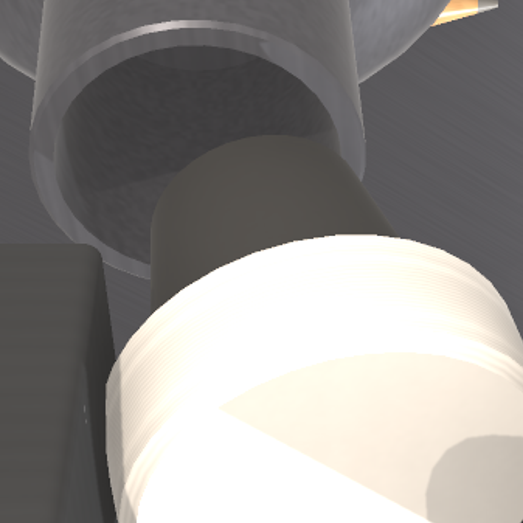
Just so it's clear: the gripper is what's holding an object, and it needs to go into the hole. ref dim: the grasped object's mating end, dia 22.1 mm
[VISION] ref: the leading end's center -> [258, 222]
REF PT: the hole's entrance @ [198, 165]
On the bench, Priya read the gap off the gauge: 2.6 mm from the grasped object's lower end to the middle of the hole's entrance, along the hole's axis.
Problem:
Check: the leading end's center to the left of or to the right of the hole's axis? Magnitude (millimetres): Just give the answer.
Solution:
right, 5 mm
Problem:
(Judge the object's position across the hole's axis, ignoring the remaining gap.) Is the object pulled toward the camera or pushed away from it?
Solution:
pushed
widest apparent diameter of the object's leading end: 217 px
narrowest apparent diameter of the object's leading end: 161 px
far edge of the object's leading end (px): [259, 300]
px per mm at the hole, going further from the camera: 9.9
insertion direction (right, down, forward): [-0.06, -0.74, 0.67]
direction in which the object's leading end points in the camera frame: [-0.23, -0.72, 0.65]
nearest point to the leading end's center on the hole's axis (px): [198, 187]
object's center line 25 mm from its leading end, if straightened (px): [268, 458]
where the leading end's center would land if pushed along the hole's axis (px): [257, 200]
